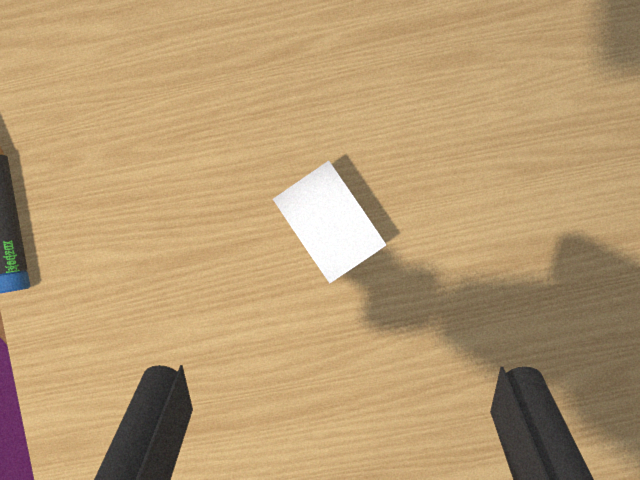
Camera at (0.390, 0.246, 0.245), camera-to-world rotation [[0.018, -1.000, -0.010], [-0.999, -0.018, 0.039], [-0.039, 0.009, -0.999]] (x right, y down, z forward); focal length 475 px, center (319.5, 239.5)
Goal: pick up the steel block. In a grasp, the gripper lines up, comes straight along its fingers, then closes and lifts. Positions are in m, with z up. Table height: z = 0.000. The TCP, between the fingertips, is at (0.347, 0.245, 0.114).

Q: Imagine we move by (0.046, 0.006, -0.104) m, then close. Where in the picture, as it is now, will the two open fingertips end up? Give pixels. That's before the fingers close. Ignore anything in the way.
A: (242, 228) and (414, 227)

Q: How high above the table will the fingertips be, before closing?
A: 0.010 m

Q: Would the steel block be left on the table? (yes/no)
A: no
